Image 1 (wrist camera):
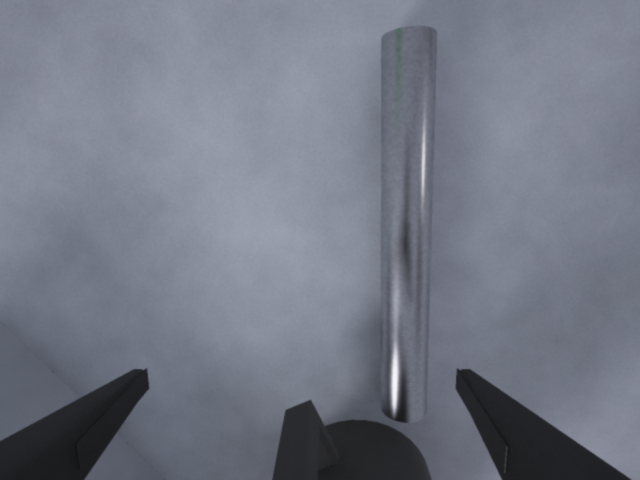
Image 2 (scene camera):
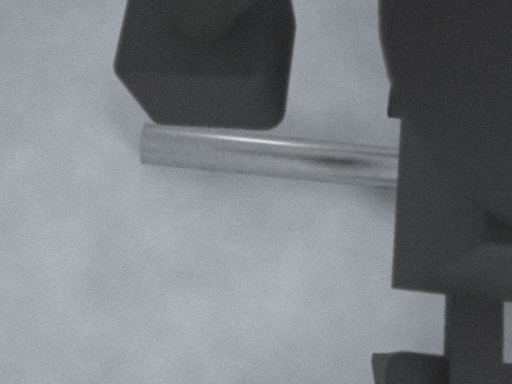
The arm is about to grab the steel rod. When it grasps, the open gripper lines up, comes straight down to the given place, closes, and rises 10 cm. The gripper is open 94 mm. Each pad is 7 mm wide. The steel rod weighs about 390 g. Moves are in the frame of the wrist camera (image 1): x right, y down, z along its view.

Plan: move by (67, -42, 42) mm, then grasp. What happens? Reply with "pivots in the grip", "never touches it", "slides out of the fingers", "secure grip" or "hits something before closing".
secure grip

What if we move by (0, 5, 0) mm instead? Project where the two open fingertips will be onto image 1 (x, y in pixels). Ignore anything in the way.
(149, 394) and (456, 395)

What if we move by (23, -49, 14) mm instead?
(233, 221) and (507, 217)

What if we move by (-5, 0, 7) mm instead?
(141, 371) and (430, 371)

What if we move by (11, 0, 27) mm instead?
(210, 351) and (459, 351)

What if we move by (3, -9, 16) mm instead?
(177, 335) and (446, 334)
